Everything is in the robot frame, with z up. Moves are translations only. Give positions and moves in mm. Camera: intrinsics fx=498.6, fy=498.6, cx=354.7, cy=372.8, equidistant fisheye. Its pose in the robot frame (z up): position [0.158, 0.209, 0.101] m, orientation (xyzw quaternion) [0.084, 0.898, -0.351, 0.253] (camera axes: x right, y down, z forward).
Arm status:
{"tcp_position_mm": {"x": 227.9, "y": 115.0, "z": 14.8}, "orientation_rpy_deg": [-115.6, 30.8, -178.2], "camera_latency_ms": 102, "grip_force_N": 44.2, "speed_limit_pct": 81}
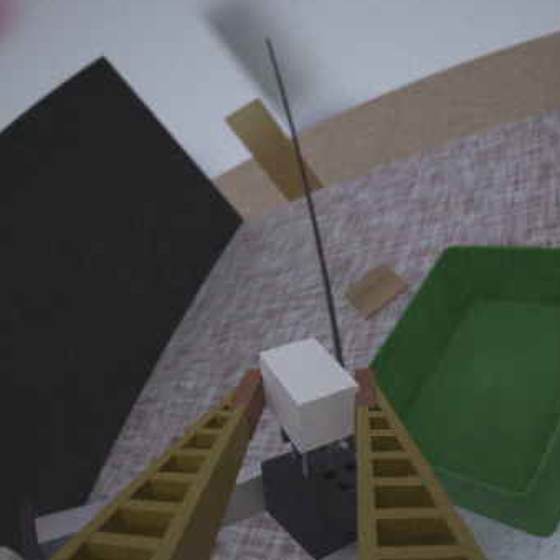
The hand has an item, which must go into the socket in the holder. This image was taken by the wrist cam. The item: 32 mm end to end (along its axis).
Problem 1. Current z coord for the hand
14.8
